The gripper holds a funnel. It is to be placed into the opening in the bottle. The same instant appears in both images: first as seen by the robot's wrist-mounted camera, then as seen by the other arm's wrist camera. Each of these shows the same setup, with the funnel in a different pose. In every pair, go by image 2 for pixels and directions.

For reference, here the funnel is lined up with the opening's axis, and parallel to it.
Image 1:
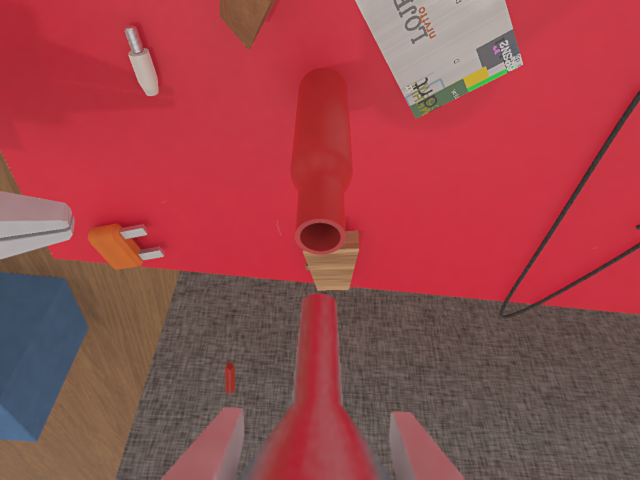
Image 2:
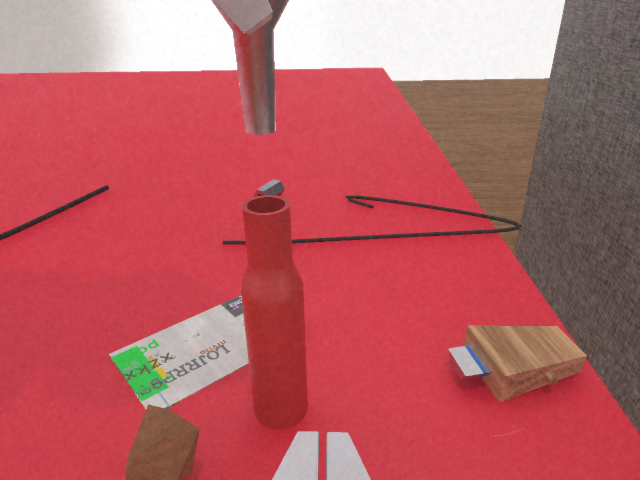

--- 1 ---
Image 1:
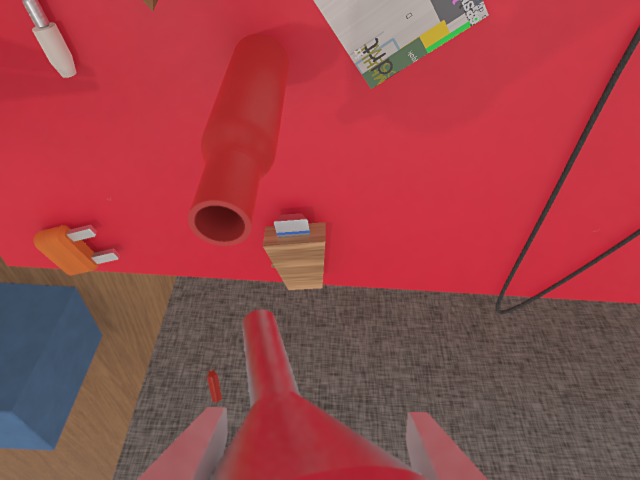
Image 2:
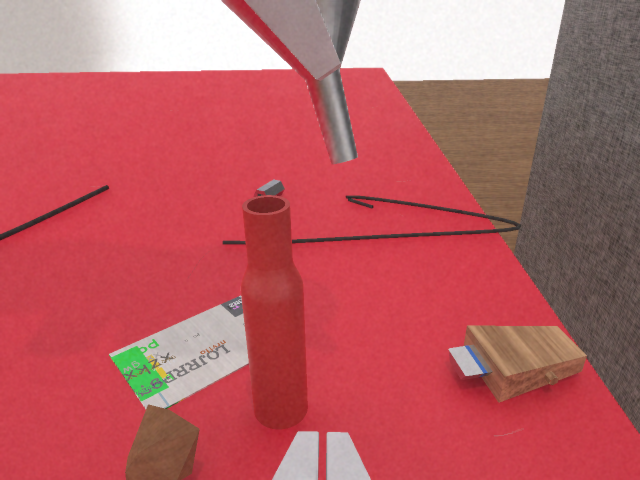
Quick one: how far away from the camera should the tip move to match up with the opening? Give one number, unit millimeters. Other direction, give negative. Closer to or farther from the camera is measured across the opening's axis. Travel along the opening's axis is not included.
-10.4

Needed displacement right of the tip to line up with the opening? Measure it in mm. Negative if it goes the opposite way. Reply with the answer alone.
-29.1

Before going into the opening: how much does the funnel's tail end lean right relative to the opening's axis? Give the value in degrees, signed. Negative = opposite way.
-14.0

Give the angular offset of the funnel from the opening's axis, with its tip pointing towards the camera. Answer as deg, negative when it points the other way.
15.5

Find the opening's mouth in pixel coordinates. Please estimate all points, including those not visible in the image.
x=266, y=204

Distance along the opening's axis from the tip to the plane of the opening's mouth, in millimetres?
12.1 mm

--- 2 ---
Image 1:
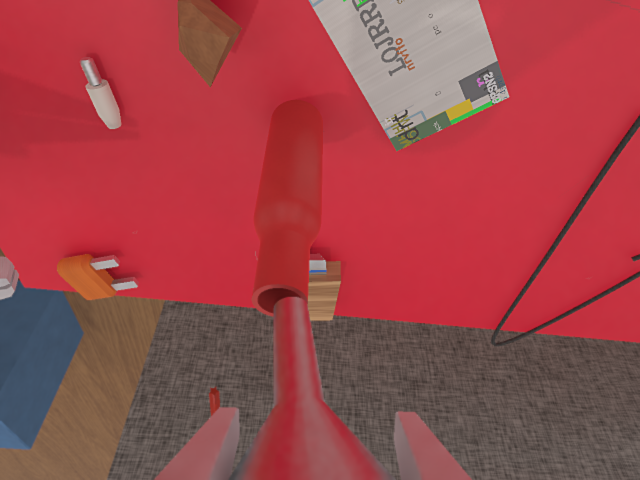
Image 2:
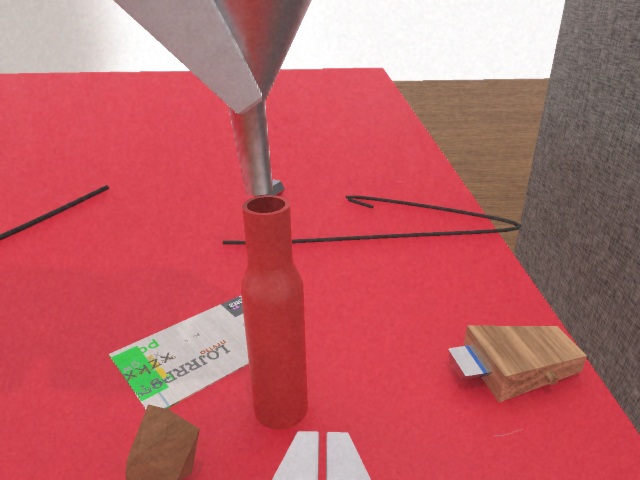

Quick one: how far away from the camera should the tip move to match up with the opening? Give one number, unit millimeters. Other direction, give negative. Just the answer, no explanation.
-3.7

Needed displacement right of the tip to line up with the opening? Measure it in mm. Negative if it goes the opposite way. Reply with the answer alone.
2.1

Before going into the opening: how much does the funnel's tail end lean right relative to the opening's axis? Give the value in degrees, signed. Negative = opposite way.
-3.5

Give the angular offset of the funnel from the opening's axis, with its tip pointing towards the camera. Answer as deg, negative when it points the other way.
7.5

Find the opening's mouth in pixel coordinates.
x=266, y=204

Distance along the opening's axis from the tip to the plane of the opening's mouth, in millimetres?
3.7 mm
